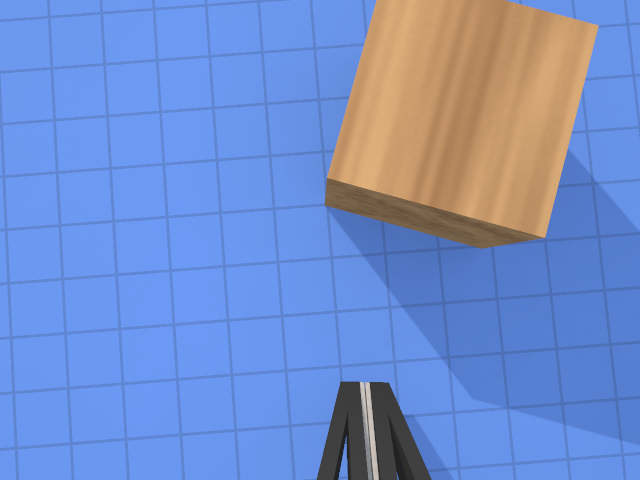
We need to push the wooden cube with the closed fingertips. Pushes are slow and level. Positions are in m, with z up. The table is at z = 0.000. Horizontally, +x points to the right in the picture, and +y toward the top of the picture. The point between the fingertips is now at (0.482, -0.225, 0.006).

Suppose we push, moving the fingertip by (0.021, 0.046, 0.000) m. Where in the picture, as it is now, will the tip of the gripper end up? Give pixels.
(460, 168)

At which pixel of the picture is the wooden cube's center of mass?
(440, 129)

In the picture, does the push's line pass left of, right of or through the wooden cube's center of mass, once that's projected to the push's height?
Right of it

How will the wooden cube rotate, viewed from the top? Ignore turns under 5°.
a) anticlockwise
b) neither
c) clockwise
a

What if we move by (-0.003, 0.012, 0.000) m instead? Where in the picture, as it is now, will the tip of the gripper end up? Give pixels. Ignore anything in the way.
(347, 331)

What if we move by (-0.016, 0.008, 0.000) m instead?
(287, 349)

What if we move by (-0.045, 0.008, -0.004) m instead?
(152, 350)
